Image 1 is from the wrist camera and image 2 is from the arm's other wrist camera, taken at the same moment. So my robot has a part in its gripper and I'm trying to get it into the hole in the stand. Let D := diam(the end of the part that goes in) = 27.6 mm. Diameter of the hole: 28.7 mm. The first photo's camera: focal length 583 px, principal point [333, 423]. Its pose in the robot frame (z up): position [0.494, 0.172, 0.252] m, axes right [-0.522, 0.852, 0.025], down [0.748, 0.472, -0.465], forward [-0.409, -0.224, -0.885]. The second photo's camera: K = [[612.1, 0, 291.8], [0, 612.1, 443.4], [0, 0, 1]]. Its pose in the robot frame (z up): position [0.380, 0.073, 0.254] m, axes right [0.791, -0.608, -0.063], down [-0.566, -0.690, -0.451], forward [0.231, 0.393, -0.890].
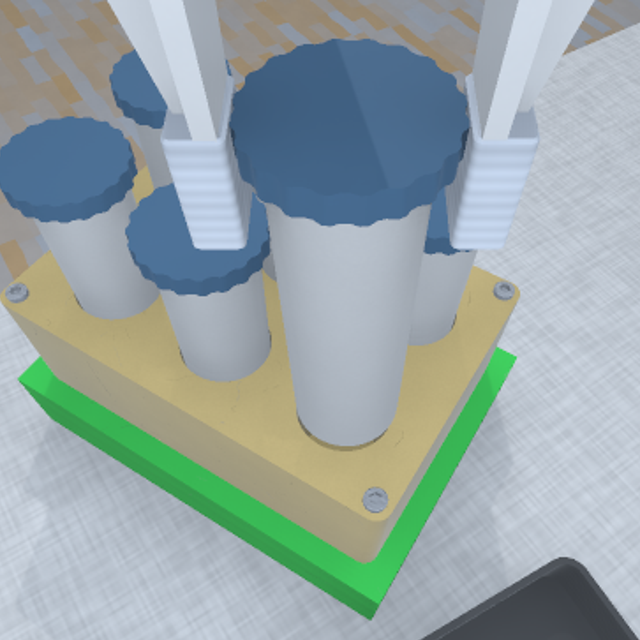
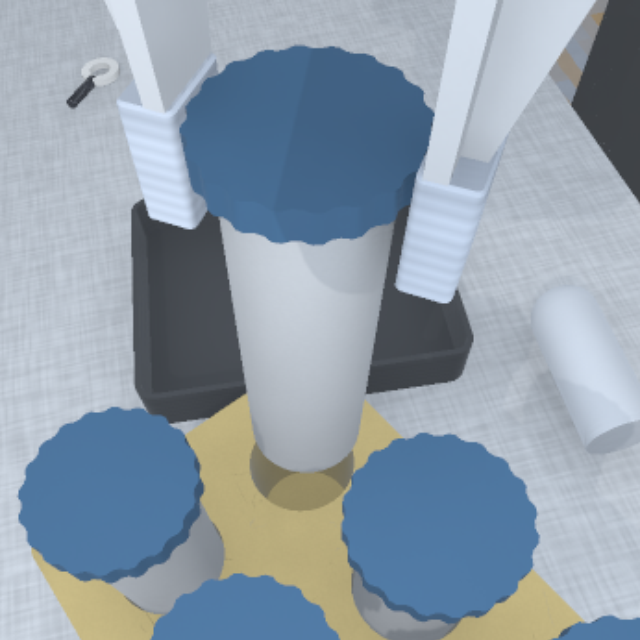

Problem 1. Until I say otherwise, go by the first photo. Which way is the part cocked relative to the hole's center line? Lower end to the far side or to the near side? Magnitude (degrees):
1.1 degrees to the far side
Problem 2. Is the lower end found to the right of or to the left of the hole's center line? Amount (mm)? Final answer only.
0.5 mm right
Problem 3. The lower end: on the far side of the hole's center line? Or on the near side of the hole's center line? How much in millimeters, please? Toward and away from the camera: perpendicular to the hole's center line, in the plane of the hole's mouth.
5.0 mm to the near side
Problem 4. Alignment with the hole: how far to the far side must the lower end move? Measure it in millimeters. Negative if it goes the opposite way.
5.0
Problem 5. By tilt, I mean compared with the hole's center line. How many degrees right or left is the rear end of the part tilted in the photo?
2.4° left.
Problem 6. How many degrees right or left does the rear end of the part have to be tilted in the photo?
2.4° right.
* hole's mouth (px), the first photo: [344, 407]
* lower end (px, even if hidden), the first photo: [346, 401]
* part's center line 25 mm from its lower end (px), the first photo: [347, 350]
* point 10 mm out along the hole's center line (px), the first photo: [345, 389]
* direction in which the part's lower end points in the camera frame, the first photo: [0.02, 0.45, 0.89]
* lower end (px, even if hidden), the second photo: [305, 425]
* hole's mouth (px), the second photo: [301, 461]
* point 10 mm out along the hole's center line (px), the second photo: [299, 445]
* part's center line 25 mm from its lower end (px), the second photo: [306, 372]
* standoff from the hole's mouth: 11.9 mm
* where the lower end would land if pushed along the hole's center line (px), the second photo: [307, 446]
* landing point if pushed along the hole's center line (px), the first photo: [344, 422]
